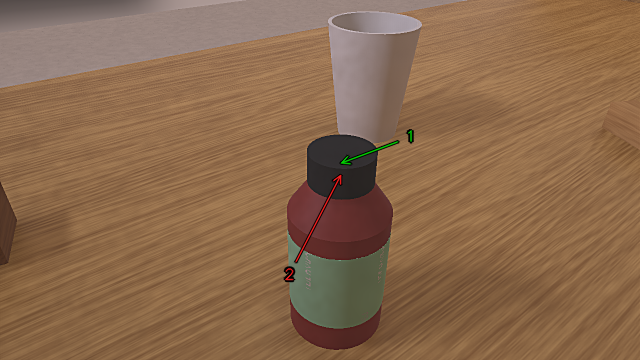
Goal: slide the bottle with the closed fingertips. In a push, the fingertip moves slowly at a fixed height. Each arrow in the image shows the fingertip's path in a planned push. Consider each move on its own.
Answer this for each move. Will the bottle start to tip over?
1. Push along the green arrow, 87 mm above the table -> Yes
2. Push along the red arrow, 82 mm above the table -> Yes
